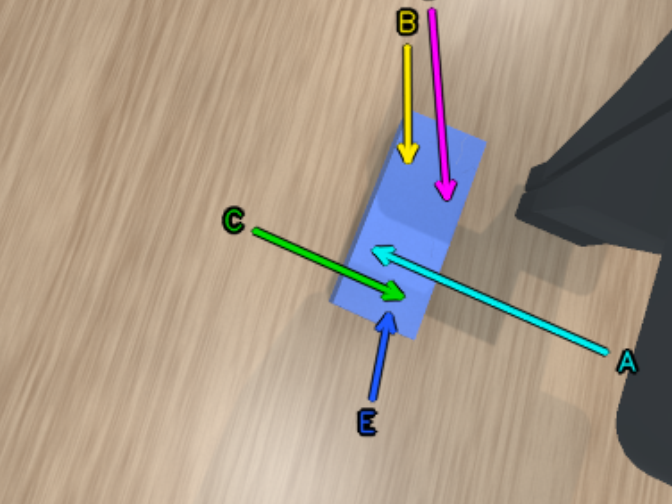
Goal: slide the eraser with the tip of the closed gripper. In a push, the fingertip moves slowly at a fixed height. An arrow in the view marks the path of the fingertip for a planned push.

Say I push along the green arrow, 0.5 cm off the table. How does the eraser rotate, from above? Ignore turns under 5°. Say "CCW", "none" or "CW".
CCW
